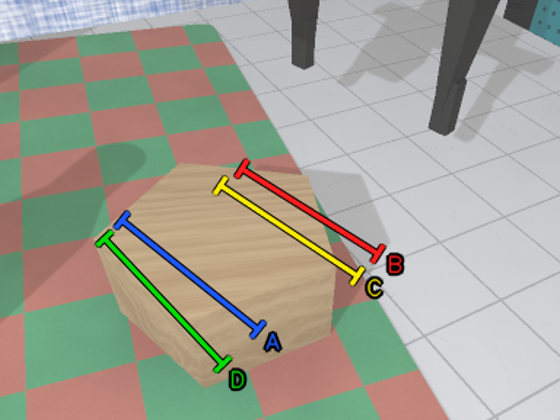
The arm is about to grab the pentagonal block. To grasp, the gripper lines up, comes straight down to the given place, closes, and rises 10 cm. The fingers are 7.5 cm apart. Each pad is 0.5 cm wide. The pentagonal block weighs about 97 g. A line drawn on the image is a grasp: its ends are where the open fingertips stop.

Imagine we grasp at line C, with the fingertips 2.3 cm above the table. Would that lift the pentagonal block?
No.
